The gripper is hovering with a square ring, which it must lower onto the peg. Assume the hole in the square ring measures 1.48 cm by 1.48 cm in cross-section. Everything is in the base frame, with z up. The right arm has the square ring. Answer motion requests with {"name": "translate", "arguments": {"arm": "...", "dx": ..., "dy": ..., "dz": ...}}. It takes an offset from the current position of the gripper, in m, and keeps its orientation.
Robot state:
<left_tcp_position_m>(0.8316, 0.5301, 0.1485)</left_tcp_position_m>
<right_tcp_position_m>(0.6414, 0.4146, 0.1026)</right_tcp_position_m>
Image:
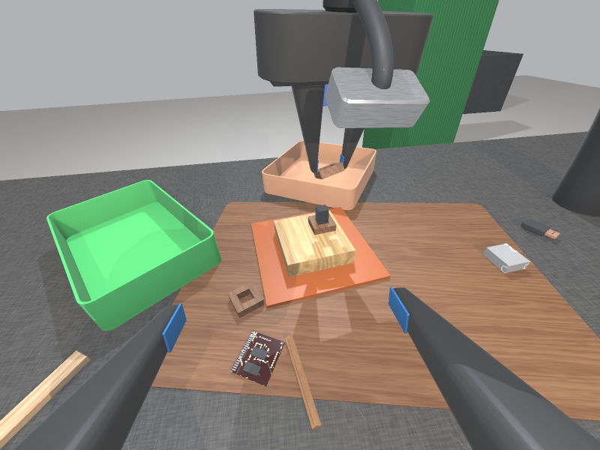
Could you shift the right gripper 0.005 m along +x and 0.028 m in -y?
{"name": "translate", "arguments": {"arm": "right", "dx": 0.0050, "dy": -0.0280, "dz": 0.0000}}
